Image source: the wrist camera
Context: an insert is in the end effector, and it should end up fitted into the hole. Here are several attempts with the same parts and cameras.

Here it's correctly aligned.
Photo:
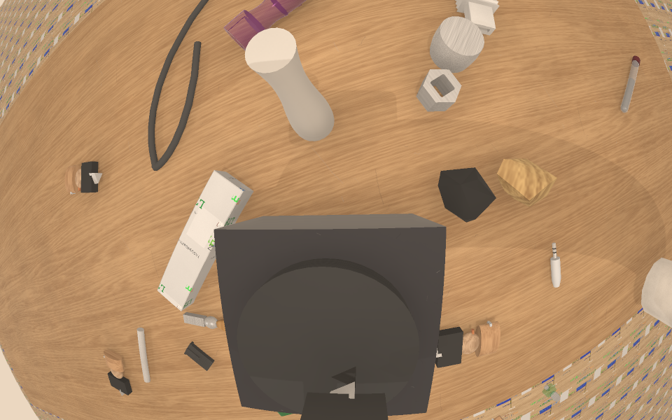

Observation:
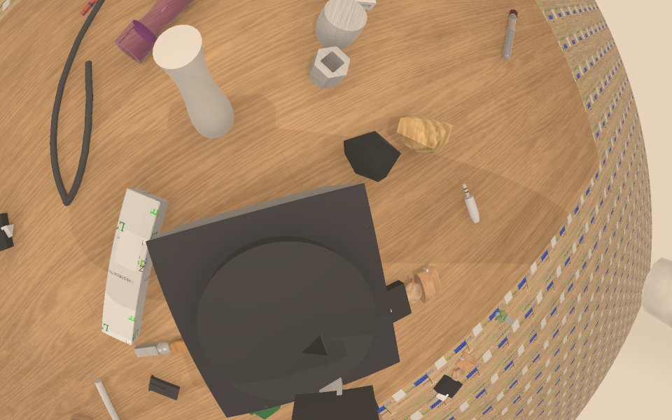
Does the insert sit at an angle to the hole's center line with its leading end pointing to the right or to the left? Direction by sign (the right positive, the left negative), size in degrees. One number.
+15

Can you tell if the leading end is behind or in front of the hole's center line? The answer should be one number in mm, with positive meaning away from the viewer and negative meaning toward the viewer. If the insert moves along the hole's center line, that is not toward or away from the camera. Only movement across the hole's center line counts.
+10.2
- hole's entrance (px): (317, 347)
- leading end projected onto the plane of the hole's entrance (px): (323, 363)
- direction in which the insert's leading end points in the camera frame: [-0.02, -0.11, 0.99]
